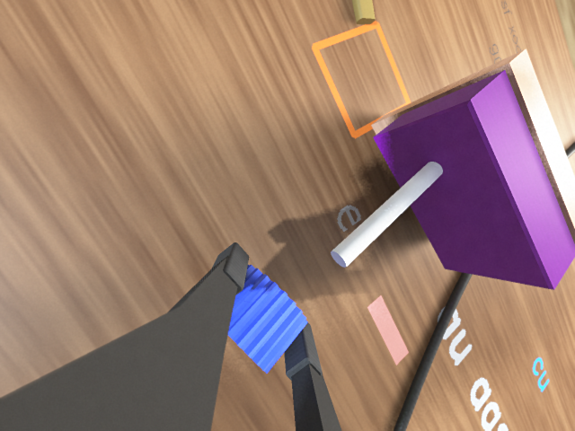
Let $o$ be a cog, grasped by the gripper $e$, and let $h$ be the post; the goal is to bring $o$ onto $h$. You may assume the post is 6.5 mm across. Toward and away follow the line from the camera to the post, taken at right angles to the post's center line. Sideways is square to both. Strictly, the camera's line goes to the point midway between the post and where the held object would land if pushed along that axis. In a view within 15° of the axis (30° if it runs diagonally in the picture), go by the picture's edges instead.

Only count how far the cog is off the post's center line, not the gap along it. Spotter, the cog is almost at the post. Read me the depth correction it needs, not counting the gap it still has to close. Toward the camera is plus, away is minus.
+10 mm

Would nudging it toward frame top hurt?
Yes

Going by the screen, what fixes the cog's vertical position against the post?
Bring it lower

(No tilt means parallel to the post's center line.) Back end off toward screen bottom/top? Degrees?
Toward screen bottom, 6°

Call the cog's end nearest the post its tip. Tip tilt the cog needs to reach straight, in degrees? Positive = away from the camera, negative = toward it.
-3°

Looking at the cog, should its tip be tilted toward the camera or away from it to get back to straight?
toward

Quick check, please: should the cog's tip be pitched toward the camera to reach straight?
Yes
